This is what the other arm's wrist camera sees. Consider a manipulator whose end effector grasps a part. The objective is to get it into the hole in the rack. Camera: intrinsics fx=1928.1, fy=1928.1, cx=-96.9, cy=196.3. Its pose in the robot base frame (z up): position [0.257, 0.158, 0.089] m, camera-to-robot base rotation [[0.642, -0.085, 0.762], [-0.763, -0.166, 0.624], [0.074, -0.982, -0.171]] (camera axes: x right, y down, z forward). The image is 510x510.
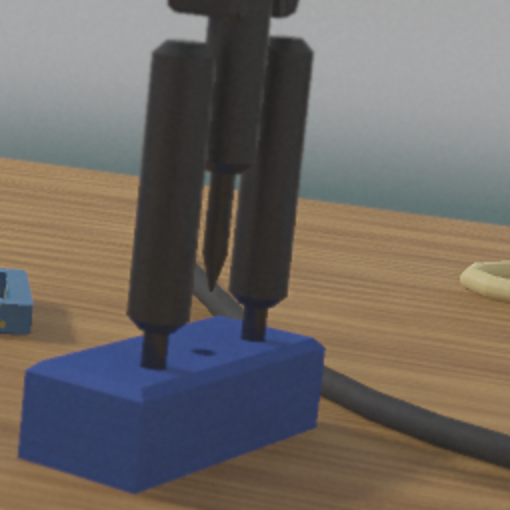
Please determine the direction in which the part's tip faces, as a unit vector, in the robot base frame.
[0.00, 0.00, -1.00]

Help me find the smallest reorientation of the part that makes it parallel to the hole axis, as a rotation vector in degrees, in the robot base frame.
[0, 0, 0]
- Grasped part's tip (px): x=211, y=291
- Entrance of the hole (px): x=204, y=352
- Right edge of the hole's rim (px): x=218, y=353
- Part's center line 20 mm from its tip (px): x=223, y=166
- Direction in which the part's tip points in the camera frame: [-0.07, 0.98, 0.17]
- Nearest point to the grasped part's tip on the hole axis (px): x=211, y=291
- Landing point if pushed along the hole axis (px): x=204, y=352
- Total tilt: 0°
